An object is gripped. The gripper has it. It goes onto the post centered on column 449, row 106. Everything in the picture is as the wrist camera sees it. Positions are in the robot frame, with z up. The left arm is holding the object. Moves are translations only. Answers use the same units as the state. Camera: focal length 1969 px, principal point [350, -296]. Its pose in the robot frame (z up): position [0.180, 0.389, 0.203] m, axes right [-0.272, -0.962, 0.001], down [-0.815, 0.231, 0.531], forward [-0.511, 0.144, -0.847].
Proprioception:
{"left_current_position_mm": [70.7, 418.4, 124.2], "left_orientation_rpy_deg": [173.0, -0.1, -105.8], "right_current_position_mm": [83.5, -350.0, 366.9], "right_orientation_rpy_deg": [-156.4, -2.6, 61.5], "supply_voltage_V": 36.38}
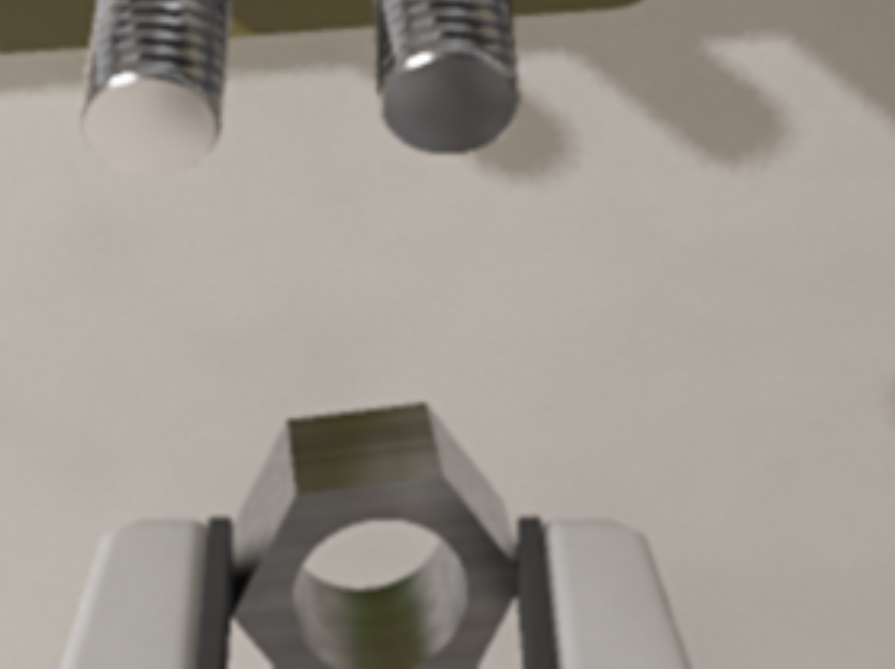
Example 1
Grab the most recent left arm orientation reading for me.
[173.0, -0.1, -105.8]

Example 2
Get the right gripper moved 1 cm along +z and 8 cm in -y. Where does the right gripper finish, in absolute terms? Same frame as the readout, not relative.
[83.5, -430.0, 376.9]
